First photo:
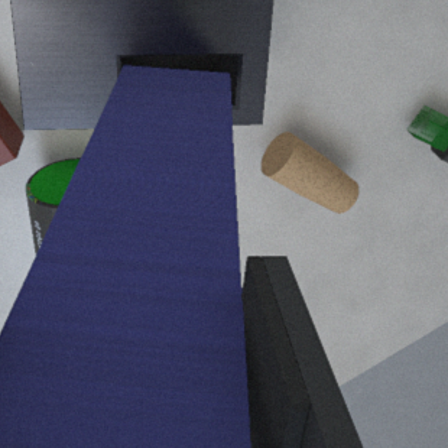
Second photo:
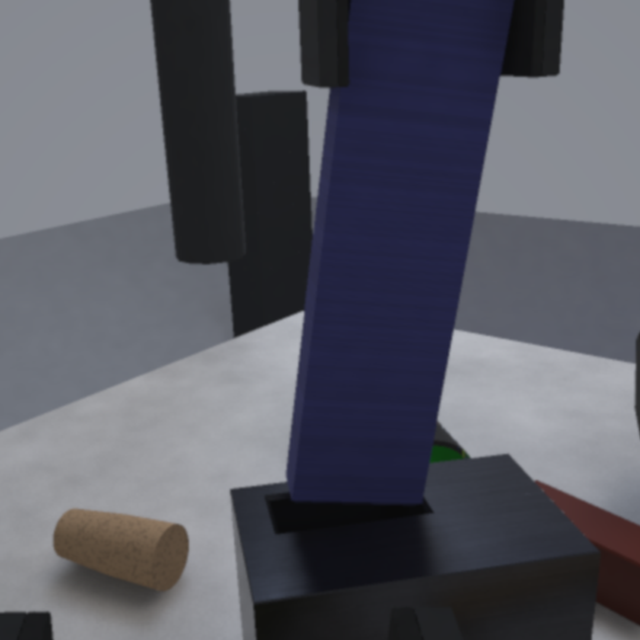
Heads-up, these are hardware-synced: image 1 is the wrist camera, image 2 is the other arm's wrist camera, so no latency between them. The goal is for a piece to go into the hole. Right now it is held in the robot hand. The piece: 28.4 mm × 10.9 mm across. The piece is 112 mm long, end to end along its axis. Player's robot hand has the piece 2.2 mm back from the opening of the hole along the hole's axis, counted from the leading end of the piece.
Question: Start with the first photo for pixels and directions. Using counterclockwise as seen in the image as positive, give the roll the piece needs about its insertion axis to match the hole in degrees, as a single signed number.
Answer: 2.1
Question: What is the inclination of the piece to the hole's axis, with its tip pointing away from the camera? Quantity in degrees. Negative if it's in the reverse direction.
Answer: 2.7
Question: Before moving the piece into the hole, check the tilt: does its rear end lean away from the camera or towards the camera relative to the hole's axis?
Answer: towards
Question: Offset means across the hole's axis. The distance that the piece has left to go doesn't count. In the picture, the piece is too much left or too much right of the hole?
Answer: Too much left
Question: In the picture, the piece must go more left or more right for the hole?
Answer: More right
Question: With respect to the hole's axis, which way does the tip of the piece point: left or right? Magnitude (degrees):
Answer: right, 8.4 degrees
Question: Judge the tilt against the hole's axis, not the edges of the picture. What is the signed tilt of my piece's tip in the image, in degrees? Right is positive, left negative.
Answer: 8.4°
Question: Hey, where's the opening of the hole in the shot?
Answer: (179, 83)
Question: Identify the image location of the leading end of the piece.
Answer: (175, 86)
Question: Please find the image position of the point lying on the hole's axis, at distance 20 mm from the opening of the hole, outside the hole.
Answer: (187, 114)
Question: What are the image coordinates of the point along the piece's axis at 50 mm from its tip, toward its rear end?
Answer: (157, 185)
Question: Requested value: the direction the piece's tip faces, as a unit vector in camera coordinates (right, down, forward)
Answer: [0.07, -0.40, 0.92]
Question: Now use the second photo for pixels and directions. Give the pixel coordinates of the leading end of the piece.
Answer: (352, 494)
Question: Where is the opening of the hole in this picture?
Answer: (346, 503)
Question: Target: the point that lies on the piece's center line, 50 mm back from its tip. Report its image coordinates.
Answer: (385, 270)
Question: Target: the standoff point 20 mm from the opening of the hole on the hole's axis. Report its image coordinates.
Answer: (344, 420)
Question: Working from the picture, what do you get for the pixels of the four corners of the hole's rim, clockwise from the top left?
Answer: (268, 496), (407, 478), (428, 511), (279, 531)
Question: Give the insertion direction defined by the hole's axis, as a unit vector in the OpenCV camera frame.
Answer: [0.04, 0.93, 0.37]
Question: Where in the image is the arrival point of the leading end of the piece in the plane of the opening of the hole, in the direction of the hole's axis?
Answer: (352, 502)
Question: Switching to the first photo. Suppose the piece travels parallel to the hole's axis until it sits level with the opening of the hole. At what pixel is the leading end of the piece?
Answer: (175, 83)
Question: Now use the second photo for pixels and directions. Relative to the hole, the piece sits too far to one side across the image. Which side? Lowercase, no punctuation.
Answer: right
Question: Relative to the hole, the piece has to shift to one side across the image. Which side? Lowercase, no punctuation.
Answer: left
